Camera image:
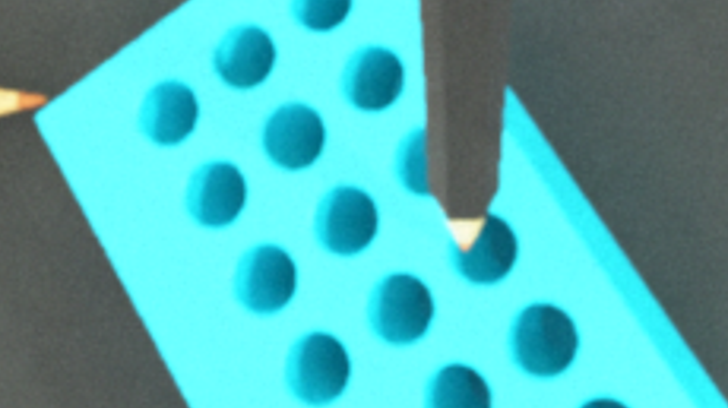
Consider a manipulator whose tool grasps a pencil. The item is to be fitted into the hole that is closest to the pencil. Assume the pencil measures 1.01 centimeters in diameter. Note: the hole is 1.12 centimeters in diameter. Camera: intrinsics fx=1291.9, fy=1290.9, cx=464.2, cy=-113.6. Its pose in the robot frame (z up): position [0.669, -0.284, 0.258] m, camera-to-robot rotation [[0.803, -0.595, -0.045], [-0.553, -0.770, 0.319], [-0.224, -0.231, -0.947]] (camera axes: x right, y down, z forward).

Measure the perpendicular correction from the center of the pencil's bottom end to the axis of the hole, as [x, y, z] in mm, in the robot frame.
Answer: [1.7, -1.5, 0.0]
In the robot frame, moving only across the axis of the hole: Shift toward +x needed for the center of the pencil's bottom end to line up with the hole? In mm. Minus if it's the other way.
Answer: +2
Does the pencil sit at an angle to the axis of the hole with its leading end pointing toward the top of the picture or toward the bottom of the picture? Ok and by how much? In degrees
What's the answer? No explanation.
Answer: Down, 21.6°
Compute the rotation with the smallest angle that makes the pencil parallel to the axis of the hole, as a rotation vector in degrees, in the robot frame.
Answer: [11, -23, 0]
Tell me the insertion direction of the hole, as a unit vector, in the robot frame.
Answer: [0.00, 0.00, -1.00]
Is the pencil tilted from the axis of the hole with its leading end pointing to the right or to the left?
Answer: Left
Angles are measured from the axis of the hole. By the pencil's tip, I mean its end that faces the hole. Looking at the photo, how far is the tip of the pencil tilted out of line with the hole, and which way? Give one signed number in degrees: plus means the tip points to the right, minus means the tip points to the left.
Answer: -12.0°
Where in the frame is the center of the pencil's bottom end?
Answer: (464, 246)
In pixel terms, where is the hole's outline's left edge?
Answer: (447, 247)
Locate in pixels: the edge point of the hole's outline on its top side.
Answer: (482, 211)
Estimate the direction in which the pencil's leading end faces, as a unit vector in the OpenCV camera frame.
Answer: [0.00, 0.58, 0.82]
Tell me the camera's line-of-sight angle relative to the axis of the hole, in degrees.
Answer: 12.4°
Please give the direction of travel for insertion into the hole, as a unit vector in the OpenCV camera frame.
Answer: [0.22, 0.23, 0.95]
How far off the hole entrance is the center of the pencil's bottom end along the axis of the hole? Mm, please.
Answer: Can't tell exactly from nearly end-on: about 0 to 21 mm. A look from the side would help.
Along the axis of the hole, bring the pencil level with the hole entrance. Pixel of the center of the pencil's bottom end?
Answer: (468, 246)
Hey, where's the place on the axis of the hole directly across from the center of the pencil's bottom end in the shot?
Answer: (478, 248)
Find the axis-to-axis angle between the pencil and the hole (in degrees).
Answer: 25.1°
